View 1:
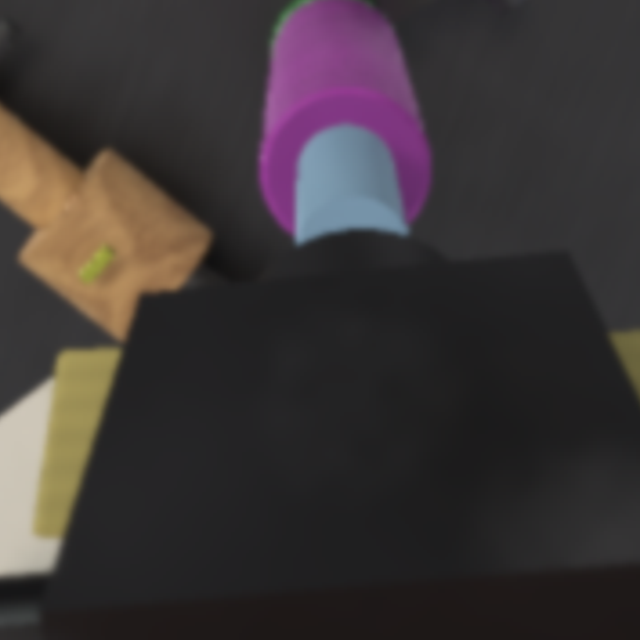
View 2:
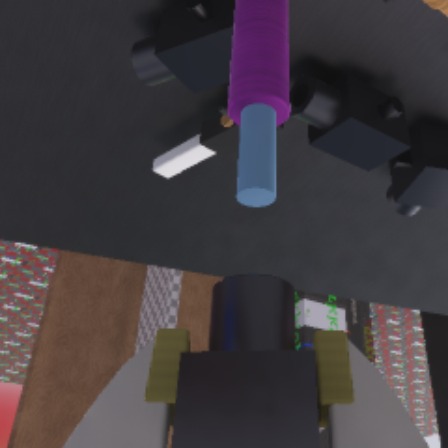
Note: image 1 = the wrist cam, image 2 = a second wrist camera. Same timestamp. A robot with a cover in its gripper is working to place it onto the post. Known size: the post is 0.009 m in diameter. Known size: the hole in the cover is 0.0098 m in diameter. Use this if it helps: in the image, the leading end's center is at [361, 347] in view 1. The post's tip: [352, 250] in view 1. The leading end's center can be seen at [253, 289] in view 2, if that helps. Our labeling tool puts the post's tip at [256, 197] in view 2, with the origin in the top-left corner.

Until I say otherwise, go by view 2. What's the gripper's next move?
It's lined up and straight, so guide it straight on.
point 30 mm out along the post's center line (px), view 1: [366, 409]
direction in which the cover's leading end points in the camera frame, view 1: [0.03, -0.37, 0.93]
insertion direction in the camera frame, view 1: [0.02, -0.37, 0.93]
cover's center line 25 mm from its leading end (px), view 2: [249, 438]
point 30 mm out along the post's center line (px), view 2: [251, 342]
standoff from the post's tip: 20 mm
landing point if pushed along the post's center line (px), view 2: [256, 197]
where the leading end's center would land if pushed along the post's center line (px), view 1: [352, 250]
